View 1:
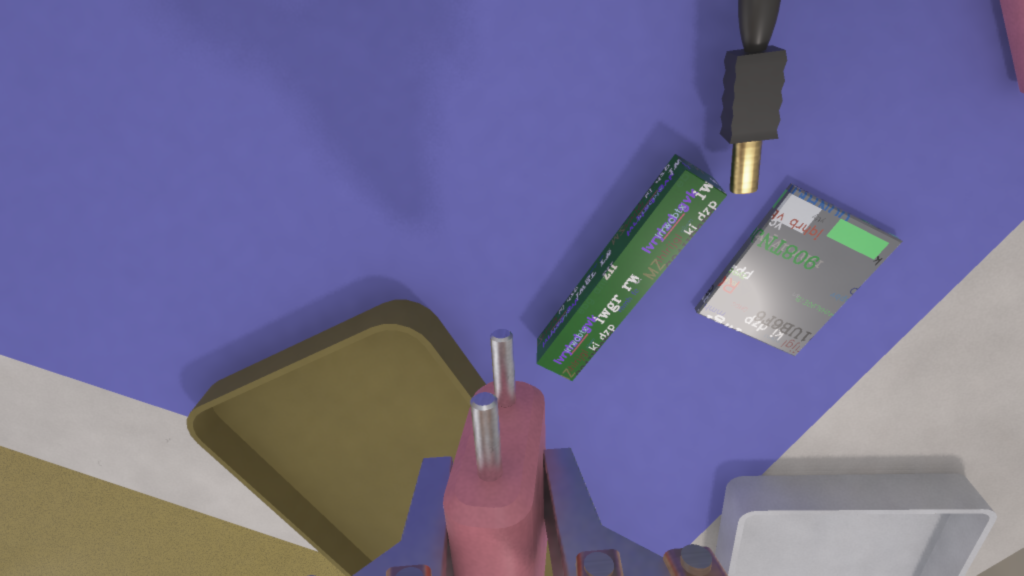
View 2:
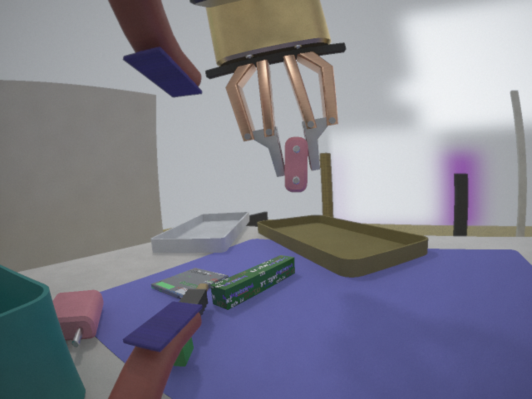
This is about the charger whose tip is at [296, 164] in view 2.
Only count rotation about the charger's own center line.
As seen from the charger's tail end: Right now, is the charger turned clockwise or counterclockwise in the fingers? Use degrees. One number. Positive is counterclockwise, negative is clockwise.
11.2

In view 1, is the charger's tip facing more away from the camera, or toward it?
Toward

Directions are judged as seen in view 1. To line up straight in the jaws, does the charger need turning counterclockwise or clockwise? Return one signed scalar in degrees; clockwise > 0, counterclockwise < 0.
-11.2

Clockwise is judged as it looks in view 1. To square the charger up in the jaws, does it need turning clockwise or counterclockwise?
Counterclockwise

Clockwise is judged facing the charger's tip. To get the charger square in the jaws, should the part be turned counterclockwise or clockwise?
Counterclockwise
